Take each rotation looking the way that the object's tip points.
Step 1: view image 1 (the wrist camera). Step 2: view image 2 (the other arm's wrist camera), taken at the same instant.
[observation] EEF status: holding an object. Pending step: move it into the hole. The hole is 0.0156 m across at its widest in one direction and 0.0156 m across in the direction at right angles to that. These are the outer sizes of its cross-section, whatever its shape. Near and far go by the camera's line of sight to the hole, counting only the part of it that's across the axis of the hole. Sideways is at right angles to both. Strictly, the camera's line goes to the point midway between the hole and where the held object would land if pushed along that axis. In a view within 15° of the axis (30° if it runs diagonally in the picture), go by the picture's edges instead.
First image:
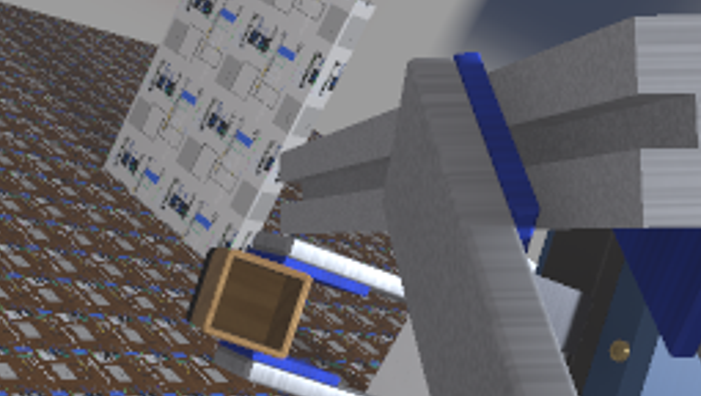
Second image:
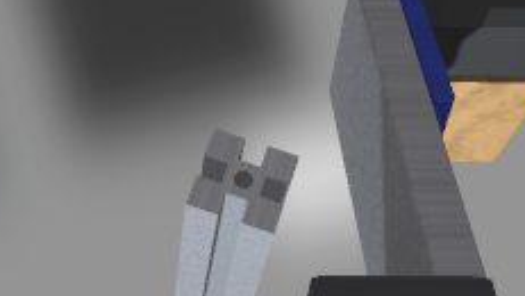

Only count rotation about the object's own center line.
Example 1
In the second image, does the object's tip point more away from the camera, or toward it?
Toward
